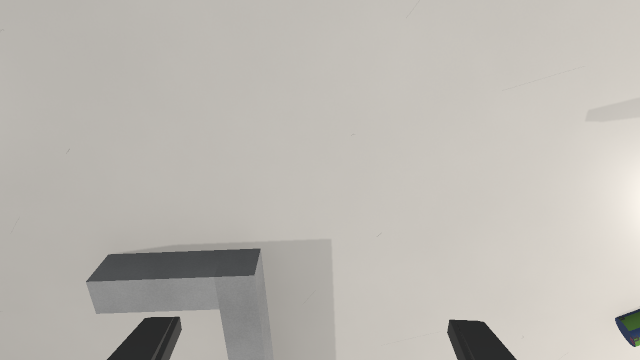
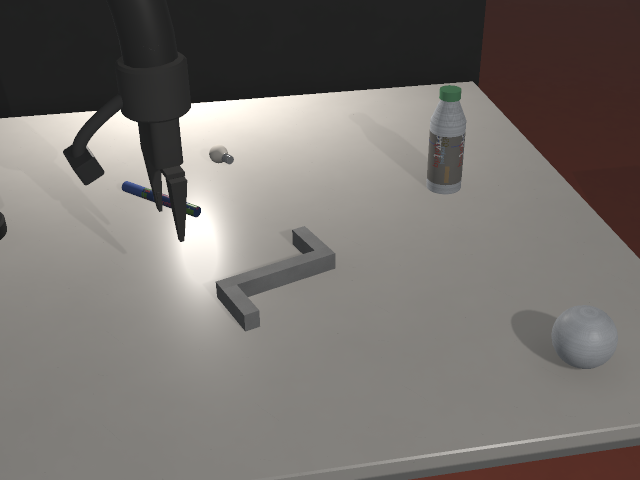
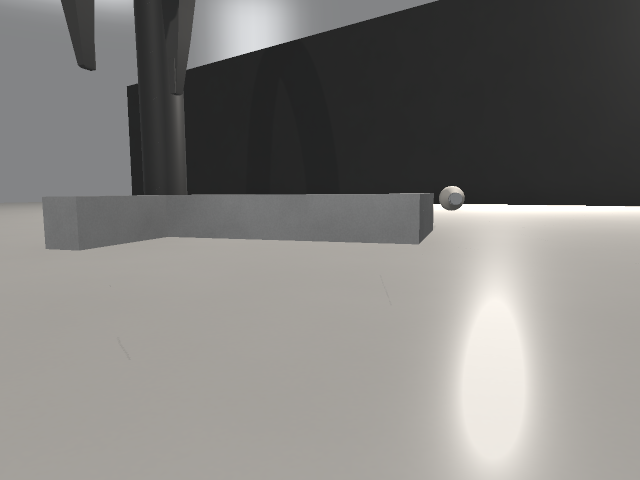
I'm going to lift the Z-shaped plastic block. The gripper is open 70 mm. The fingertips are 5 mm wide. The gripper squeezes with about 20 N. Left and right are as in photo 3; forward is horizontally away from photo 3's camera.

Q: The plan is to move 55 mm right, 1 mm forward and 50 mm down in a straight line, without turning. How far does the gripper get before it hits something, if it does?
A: All the way
